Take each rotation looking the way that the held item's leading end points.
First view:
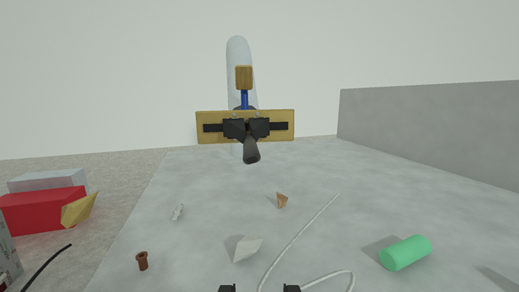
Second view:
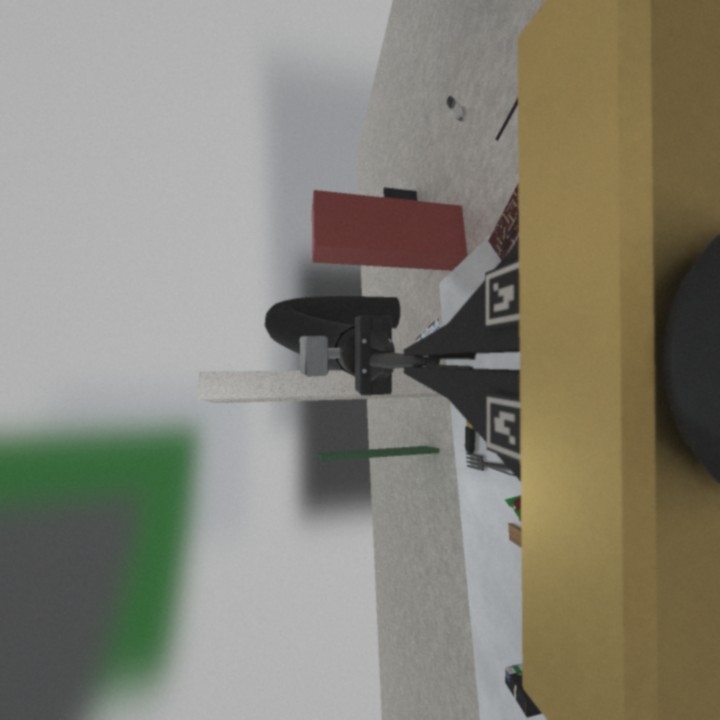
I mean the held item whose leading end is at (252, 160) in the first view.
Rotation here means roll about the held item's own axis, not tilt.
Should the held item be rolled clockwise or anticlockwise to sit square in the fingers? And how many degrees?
anticlockwise, 14°
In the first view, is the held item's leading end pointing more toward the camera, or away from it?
toward
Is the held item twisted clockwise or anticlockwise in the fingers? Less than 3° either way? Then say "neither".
clockwise
